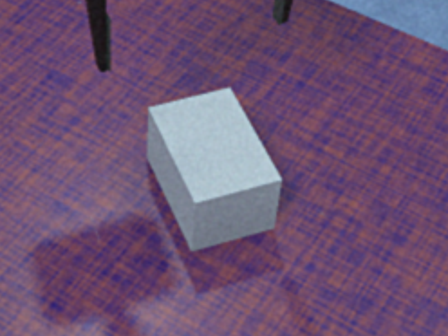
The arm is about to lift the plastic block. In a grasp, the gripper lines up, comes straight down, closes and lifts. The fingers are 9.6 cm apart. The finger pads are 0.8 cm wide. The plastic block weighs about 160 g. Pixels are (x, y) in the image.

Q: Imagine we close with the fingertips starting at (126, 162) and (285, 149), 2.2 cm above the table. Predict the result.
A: It's held firmly, and lifts cleanly.
